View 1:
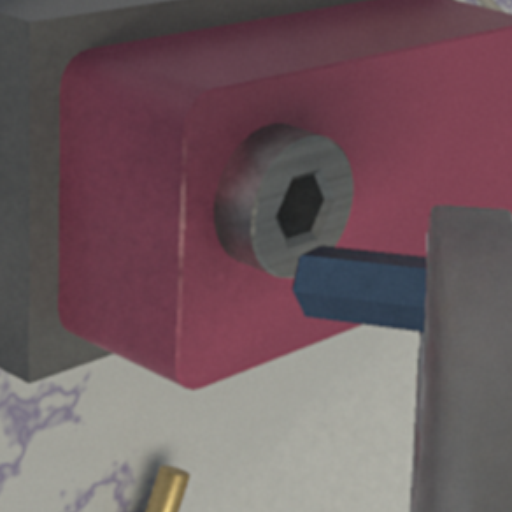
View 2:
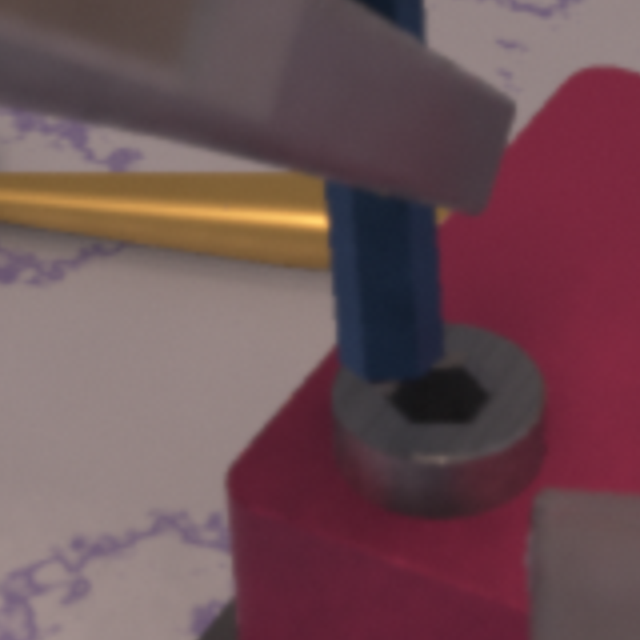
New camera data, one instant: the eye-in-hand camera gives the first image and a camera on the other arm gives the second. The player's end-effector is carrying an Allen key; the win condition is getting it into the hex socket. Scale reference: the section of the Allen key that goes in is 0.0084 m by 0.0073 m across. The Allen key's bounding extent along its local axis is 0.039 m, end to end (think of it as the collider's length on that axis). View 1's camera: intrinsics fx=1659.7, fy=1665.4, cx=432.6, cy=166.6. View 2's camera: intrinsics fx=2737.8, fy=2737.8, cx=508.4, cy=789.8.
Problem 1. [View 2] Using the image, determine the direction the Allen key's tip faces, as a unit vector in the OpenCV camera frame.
[0.04, 0.82, 0.58]
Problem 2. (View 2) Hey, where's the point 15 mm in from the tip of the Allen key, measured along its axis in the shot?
(379, 184)
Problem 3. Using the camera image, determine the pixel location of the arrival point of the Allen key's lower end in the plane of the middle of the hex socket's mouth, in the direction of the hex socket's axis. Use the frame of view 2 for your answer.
(395, 483)
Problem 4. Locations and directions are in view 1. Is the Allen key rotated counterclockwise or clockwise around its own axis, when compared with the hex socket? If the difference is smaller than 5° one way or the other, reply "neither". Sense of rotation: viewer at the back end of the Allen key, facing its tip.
neither
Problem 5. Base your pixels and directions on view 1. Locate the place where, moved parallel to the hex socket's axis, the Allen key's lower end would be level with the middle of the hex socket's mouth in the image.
(232, 249)
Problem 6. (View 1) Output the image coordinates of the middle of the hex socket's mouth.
(305, 208)
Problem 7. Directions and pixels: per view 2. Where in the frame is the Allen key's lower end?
(392, 364)
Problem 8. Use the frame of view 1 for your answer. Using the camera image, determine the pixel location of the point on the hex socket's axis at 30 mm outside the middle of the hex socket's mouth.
(499, 279)
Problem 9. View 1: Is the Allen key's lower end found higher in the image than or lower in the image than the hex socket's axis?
lower
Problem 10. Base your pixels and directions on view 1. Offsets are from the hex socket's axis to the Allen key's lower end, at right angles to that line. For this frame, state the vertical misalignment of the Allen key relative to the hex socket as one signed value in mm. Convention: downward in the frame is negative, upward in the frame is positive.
-7.8 mm
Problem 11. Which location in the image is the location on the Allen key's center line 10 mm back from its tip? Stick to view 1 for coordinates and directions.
(385, 289)
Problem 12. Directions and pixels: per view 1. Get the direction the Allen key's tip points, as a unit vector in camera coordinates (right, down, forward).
[-0.87, -0.07, 0.48]
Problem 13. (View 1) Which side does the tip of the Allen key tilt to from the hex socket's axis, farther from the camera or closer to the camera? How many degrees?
5° closer
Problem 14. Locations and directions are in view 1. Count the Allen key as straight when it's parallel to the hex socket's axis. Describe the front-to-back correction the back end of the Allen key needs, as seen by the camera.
Leaning toward the camera
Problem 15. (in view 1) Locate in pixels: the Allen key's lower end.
(309, 280)
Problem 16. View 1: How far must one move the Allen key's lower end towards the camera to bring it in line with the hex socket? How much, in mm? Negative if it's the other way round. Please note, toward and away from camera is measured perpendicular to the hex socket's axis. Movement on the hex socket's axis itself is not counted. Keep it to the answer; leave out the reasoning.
-9.8
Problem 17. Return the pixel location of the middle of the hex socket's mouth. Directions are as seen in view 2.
(439, 387)
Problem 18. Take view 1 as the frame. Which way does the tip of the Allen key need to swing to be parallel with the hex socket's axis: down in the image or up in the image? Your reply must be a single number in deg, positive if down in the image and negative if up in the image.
-12
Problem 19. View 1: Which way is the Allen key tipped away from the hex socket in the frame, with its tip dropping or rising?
dropping
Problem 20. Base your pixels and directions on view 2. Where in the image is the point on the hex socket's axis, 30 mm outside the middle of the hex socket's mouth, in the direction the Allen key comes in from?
(436, 85)
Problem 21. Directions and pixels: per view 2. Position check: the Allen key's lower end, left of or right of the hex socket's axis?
left
